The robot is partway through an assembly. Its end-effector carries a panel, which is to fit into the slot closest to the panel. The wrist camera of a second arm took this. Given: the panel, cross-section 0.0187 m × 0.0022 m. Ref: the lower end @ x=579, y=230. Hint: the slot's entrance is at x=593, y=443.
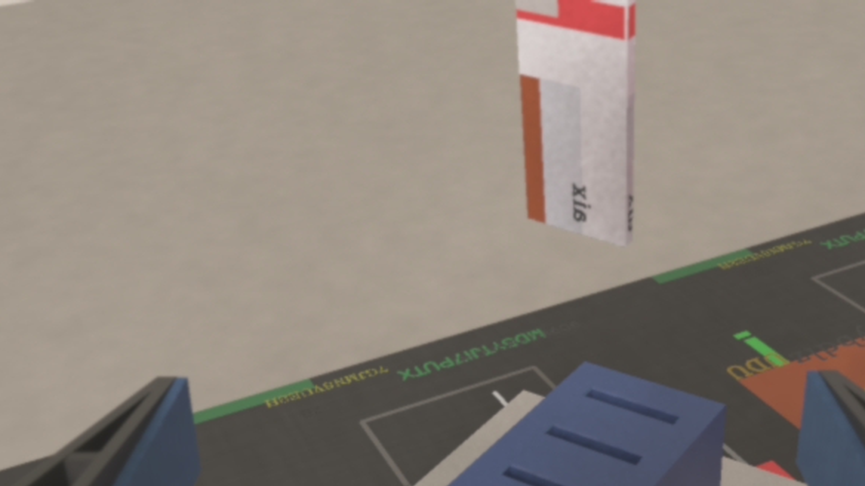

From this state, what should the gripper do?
Tilt the panel's upper end 5° farther from the camera, pivoting on its lower end. Shift the panel 1.8 mm right and 0.9 mm closer to the camera. Then slide it straight in.
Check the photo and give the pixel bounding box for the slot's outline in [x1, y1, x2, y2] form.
[544, 424, 643, 463]
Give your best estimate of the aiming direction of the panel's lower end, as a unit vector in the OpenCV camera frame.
[0.05, 0.77, 0.64]
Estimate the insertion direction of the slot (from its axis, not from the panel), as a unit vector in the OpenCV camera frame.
[0.05, 0.83, 0.56]
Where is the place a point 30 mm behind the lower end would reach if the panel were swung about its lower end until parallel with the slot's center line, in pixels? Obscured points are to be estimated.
x=575, y=47
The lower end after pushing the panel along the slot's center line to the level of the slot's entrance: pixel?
x=583, y=440
